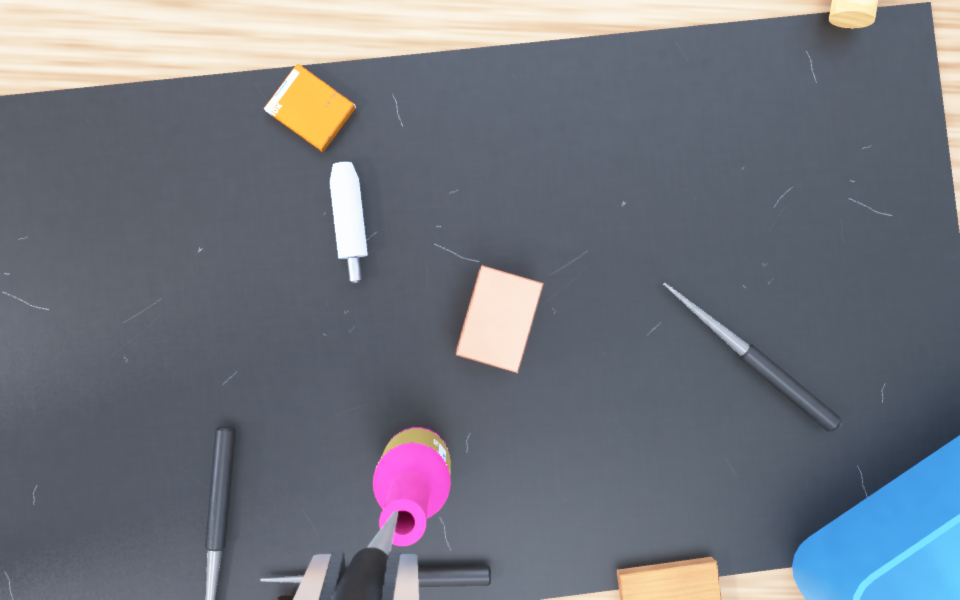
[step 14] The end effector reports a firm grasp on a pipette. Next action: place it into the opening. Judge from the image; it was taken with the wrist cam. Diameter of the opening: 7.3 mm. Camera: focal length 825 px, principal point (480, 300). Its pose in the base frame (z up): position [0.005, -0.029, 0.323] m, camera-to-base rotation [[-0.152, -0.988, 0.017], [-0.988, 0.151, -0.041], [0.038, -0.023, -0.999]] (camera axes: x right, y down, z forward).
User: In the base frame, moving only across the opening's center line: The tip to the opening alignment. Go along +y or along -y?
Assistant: +y
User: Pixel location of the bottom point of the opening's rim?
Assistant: (402, 534)
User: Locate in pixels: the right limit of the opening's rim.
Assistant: (415, 522)
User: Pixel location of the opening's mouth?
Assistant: (402, 522)
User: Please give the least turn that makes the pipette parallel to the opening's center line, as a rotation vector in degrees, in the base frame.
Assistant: [2, -1, 0]
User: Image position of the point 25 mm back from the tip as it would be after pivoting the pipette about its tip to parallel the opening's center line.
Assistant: (388, 539)
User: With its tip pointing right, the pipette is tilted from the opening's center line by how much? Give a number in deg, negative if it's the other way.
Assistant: 2
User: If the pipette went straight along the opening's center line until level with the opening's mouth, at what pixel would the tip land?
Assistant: (404, 479)
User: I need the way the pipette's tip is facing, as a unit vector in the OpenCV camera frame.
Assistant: [0.00, 0.03, 1.00]
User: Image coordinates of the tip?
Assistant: (395, 512)
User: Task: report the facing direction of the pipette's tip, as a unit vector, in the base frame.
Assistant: [-0.01, -0.04, -1.00]
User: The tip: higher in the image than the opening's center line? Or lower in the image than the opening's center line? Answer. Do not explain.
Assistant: Higher
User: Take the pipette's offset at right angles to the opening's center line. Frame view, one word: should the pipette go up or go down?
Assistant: down
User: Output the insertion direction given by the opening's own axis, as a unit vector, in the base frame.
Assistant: [0.00, 0.00, -1.00]
